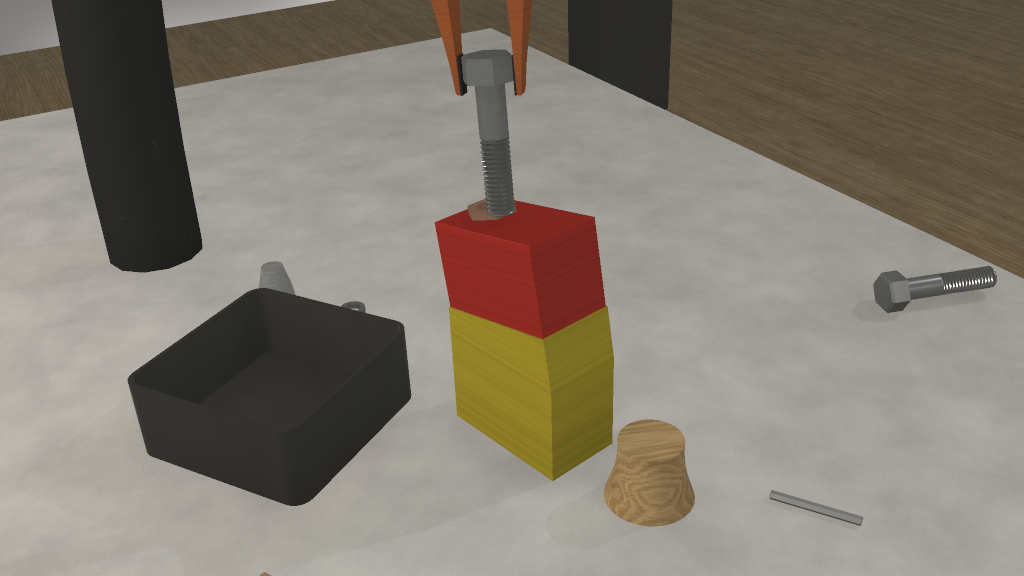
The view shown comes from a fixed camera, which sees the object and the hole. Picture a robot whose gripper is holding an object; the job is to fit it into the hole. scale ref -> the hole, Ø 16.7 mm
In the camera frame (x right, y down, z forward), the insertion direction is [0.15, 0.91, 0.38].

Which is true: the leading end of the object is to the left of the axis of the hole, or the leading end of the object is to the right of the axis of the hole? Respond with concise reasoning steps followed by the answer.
Leading end at [501, 212], hole at [491, 204]
Gap along the axis ≈ 1.9 mm
Pushed straight in, it lands at [501, 215]
Its miss has a component of 8.7 px to the right
Scale that way ≈ 1.82 px/mm
Offset = 8.7 / 1.82 = 4.8 mm
Answer: Right
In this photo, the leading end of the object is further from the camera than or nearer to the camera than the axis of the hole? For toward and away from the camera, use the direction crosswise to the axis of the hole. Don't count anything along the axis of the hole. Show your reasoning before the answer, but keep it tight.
Leading end at [501, 212], hole at [491, 204]
Gap along the axis ≈ 1.9 mm
Pushed straight in, it lands at [501, 215]
Its miss has a component of 12.0 px nearer to the camera
Scale that way ≈ 0.56 px/mm
Offset = 12.0 / 0.56 = 21.4 mm
Answer: Nearer
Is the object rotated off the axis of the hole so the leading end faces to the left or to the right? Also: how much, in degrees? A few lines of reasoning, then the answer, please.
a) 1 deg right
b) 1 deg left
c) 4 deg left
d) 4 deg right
Leading end at [501, 212]
50 mm back along its center line: [493, 121]
If it were straight, that would be at [486, 121]
The difference has a component of 6.5 px to the right
At about 1.92 px/mm, that's 6.5 / 1.92 = 3.4 mm
Its back end leans asin(3.4 / 50) = 4° that way, so its leading end points to the left
Answer: c
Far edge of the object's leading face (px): [500, 207]
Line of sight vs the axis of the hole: 73 deg
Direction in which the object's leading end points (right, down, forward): [0.08, 0.91, 0.41]
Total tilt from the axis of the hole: 4 deg
